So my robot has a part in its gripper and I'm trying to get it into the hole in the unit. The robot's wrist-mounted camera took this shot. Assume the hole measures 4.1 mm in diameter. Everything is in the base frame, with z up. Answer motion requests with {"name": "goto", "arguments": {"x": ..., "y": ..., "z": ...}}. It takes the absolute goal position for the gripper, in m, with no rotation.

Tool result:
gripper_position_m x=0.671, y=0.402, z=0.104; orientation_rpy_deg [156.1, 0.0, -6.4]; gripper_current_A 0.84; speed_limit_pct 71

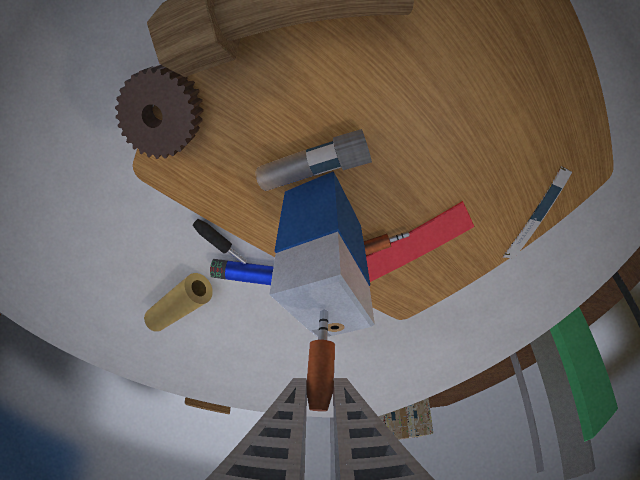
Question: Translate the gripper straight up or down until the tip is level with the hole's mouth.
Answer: {"name": "goto", "arguments": {"x": 0.671, "y": 0.402, "z": 0.102}}

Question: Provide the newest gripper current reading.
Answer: 0.84 A
